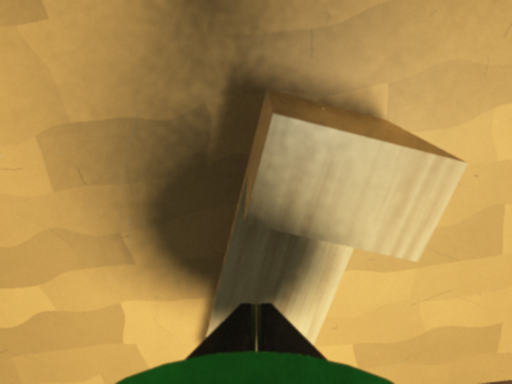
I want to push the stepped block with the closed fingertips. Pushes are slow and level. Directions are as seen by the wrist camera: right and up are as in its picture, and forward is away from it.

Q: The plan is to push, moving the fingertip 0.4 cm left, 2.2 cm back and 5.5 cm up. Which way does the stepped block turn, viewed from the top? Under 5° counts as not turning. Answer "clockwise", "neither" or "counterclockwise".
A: clockwise

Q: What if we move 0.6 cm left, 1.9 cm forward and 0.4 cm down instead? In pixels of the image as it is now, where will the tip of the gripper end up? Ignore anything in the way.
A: (240, 310)

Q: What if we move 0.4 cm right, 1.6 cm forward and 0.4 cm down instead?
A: (265, 313)

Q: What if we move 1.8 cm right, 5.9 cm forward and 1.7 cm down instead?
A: (291, 308)

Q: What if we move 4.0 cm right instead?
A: (376, 318)
